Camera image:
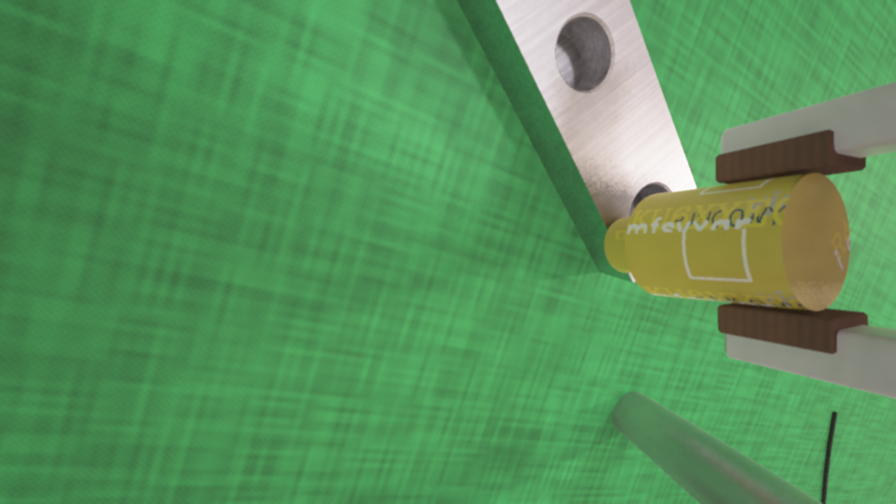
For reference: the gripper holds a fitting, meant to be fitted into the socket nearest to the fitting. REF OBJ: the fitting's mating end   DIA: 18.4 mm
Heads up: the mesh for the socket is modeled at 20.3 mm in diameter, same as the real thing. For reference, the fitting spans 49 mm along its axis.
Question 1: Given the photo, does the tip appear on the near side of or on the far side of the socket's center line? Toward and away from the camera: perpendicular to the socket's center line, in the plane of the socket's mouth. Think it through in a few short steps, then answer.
Tip at (623, 245), socket at (653, 213)
Gap along the axis ≈ 1.8 mm
Pushed straight in, it lands at (619, 244)
Its miss has a component of 26.7 px to the near side
Scale that way ≈ 2.14 px/mm
Offset = 26.7 / 2.14 = 12.5 mm
Answer: Near side
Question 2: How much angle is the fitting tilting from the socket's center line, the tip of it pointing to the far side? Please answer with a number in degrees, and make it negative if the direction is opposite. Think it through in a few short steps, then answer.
If it were straight, the fitting would be seen about 47° from end-on
It's seen about 50° from end-on
Its rear end leans 50 - 47 = 3° to the far side, so its tip points to the near side
Answer: -3
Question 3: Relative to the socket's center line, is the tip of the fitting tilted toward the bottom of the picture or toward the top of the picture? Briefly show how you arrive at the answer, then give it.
Tip at (623, 245)
30 mm back along its center line: (721, 243)
If it were straight, that would be at (715, 264)
The difference has a component of 21.2 px toward the top of the picture
At about 3.88 px/mm, that's 21.2 / 3.88 = 5.5 mm
Its rear end leans asin(5.5 / 30) = 11° that way, so its tip points toward the bottom of the picture
Answer: Down
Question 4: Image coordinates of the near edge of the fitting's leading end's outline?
(604, 243)
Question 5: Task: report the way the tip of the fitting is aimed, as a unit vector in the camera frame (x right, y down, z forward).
[-0.40, 0.00, 0.92]
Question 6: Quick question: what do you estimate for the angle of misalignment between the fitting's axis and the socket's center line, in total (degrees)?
11
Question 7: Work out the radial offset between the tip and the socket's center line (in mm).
17.6
